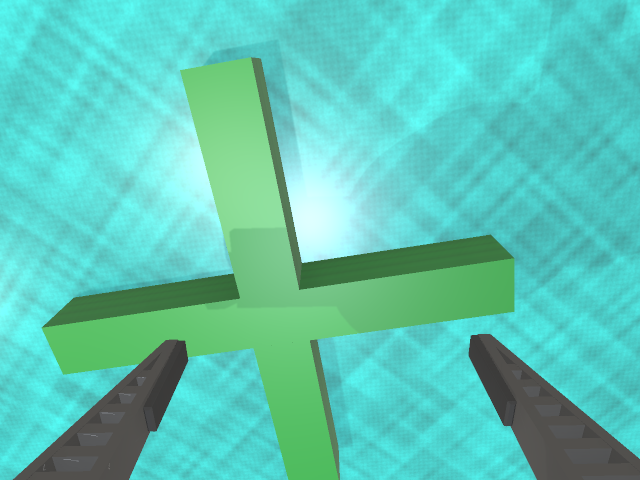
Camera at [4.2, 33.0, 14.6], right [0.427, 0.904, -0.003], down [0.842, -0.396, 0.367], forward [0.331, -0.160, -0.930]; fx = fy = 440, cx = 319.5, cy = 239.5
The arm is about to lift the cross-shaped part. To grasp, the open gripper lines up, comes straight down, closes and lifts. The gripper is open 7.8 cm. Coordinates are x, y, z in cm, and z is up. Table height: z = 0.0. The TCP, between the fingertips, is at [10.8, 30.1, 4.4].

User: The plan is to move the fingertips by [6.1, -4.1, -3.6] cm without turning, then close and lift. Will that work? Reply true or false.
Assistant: true

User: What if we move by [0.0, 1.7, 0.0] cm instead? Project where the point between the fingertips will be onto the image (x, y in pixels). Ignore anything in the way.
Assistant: [384, 325]

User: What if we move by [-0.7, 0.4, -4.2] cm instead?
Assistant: [326, 260]

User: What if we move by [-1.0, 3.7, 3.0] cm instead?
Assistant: [482, 334]

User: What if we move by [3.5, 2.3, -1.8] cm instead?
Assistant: [435, 371]

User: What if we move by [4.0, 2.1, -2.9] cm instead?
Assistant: [427, 363]

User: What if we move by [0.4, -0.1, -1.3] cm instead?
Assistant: [331, 333]
